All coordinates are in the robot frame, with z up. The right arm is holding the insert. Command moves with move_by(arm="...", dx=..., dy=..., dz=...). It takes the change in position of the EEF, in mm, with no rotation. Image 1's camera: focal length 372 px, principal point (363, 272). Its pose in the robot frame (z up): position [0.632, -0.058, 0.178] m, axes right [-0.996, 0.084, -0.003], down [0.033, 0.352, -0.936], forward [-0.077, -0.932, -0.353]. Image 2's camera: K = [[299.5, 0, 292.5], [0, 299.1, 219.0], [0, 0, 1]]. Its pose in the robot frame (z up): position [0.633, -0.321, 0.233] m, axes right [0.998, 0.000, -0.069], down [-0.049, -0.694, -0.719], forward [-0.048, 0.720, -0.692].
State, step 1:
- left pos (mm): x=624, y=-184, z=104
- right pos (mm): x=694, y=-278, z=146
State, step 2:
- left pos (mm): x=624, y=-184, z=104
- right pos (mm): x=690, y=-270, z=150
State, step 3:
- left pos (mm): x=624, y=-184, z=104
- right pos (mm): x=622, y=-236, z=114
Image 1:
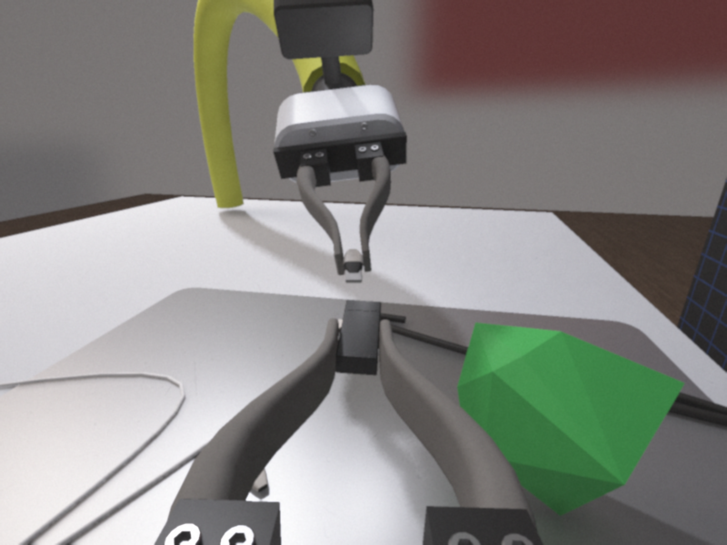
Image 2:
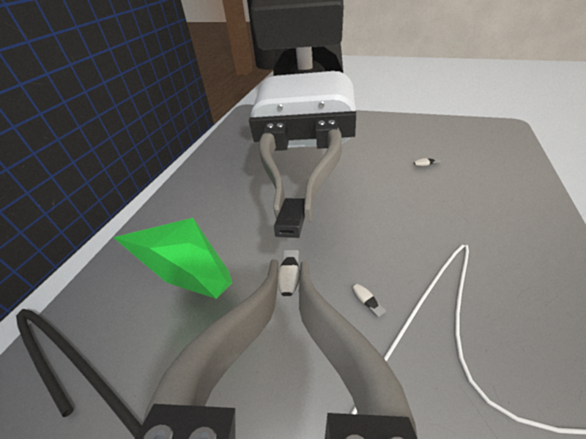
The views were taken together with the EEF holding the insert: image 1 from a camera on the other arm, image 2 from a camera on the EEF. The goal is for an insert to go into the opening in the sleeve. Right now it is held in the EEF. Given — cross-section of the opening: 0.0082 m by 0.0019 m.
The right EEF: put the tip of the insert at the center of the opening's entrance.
move_by(arm="right", dx=-3, dy=19, dz=-5)
